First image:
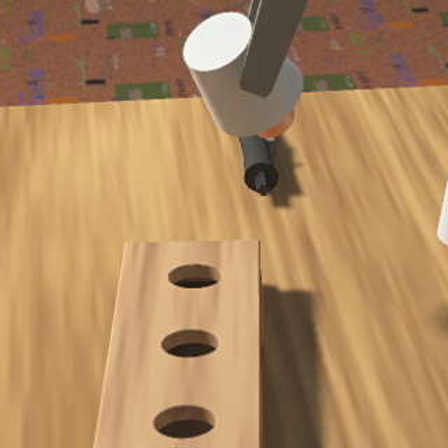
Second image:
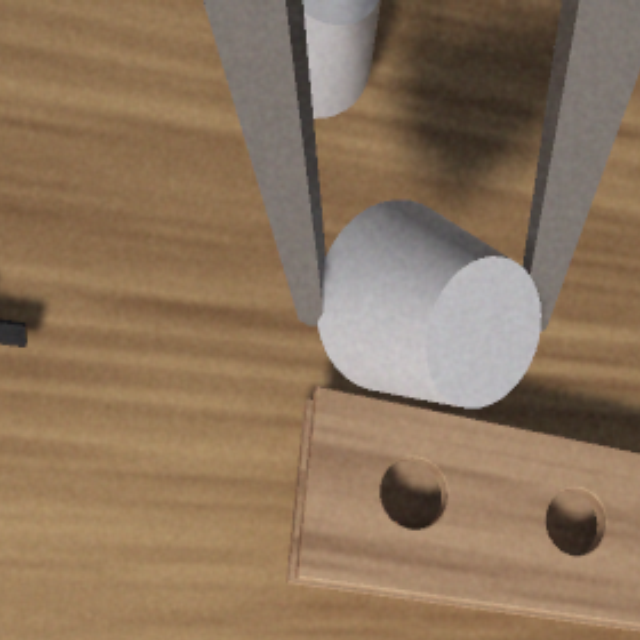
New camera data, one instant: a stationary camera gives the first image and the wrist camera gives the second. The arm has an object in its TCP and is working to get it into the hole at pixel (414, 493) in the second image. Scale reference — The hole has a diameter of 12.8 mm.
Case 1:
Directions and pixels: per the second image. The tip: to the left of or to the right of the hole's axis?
left
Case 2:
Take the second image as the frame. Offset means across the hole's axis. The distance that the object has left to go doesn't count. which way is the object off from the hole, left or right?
left
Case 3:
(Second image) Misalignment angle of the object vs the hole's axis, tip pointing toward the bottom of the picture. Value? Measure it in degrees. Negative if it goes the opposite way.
-27.4
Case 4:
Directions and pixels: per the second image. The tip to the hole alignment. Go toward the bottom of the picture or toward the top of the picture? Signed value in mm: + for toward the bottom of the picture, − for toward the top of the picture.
+22.7
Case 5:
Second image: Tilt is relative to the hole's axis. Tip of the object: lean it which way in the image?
Right
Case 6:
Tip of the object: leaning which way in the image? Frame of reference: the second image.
Left
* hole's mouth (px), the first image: x=195, y=275
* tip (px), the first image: x=274, y=120
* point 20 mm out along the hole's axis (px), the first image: x=189, y=200
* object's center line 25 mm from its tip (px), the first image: x=226, y=53
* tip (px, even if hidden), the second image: x=359, y=286
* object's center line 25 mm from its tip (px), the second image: x=464, y=327
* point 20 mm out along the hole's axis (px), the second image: x=452, y=472
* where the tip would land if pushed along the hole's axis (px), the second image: x=314, y=354
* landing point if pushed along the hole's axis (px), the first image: x=279, y=236
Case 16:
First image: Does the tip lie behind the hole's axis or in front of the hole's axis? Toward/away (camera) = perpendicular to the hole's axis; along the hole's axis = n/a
behind
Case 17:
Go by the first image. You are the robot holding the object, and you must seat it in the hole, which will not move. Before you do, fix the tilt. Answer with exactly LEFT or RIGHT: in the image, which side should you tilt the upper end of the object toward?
RIGHT
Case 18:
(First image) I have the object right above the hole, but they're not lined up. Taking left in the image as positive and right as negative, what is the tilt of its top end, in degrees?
25.8°
